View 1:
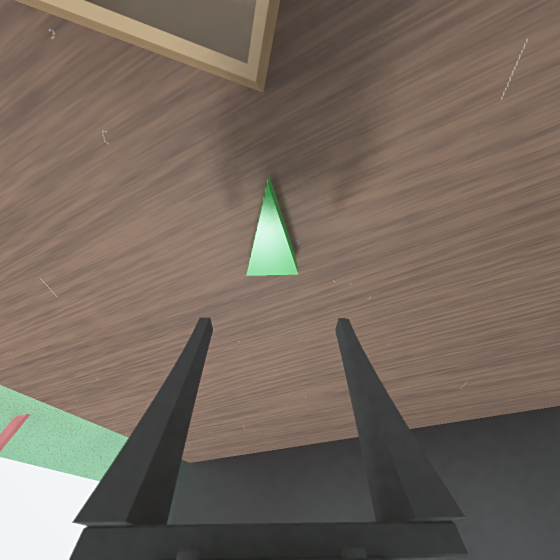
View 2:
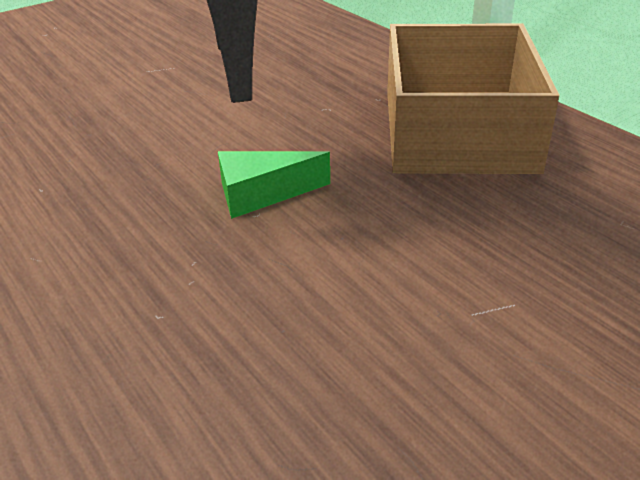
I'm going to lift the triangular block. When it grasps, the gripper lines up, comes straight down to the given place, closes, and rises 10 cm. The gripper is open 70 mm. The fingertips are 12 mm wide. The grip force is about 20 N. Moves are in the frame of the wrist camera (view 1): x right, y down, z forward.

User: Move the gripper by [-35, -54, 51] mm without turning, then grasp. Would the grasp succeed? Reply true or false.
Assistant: false

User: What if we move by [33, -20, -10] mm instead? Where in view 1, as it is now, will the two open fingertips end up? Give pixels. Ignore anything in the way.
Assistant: [271, 288] and [406, 289]

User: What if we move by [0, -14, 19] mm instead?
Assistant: [220, 295] and [329, 296]
